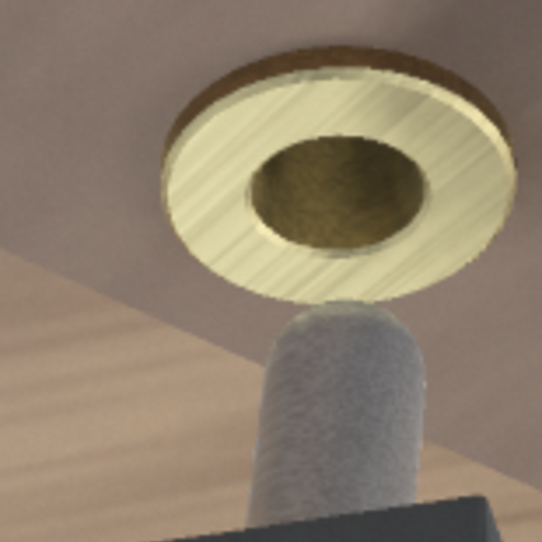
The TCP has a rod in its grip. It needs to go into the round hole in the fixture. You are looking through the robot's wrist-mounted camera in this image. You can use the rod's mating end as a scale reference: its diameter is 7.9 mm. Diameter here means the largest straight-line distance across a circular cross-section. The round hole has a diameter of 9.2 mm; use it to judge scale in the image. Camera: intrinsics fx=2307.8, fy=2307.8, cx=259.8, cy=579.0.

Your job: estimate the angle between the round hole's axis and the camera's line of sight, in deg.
49

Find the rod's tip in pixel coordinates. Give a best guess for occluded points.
(351, 316)

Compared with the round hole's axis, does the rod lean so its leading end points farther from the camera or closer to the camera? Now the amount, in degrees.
1° closer

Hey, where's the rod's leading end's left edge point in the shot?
(315, 314)

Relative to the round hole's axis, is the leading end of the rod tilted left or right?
right

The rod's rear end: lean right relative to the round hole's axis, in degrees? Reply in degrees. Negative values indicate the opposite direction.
-6

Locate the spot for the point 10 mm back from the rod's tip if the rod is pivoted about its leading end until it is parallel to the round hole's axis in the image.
(356, 485)

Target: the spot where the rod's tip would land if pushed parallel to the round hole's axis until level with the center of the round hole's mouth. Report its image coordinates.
(347, 162)

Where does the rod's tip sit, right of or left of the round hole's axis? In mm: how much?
1 mm right

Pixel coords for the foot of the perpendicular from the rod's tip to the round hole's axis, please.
(341, 351)

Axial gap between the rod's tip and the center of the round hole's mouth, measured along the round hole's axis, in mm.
10 mm

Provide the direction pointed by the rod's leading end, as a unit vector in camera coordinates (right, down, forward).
[0.11, -0.86, 0.50]

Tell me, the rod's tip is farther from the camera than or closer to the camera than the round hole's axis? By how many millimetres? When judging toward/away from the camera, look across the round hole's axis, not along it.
3 mm closer

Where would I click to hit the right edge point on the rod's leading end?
(388, 318)

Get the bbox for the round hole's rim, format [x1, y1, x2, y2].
[250, 139, 425, 254]

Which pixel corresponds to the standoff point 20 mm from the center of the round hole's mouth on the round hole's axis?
(345, 518)

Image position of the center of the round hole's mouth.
(338, 199)
